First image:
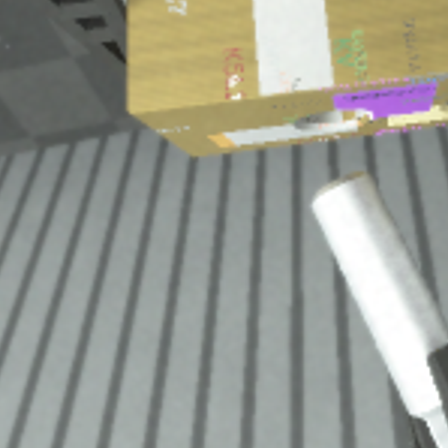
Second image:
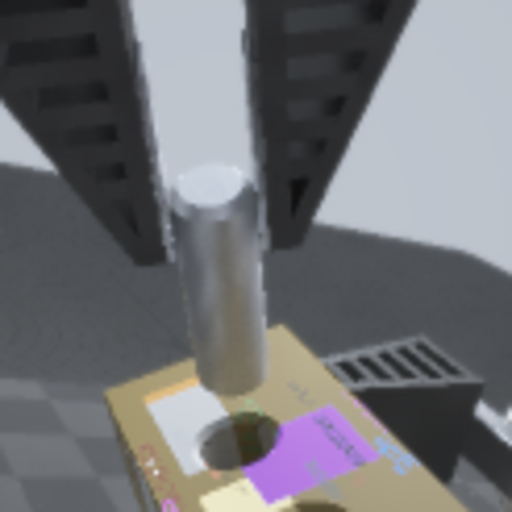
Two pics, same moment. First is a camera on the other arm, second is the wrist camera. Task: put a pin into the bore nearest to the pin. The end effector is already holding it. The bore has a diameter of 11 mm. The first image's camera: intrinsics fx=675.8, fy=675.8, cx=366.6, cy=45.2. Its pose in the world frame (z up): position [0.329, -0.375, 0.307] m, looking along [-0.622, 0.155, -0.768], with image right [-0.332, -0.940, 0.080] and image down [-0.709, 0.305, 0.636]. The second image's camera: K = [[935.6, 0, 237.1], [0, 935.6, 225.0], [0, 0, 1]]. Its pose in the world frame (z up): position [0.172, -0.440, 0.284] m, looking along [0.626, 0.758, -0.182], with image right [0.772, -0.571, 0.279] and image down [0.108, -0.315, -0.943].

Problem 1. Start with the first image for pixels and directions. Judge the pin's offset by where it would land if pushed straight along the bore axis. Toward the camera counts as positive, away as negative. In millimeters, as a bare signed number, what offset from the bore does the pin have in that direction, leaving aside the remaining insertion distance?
1.9
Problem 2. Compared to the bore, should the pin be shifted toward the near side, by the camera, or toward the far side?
Toward the far side, 1.9 mm.
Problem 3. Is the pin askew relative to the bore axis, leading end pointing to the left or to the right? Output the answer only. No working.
Left
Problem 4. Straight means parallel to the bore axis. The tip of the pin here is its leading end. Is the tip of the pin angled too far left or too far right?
Too far left
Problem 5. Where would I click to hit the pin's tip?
(338, 183)
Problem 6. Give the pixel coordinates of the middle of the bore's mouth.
(334, 120)
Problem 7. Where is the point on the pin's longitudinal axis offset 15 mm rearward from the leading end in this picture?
(384, 277)
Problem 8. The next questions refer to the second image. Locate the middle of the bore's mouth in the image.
(236, 440)
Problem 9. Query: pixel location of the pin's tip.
(233, 373)
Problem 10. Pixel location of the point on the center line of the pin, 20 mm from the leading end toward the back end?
(220, 268)
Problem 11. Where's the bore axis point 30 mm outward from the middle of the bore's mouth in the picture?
(187, 247)
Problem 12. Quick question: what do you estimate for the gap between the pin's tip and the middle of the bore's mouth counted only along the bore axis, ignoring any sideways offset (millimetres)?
10.0
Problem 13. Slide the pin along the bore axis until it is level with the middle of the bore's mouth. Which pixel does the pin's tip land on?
(248, 433)
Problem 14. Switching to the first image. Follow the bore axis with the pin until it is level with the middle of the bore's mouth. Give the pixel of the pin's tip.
(331, 118)
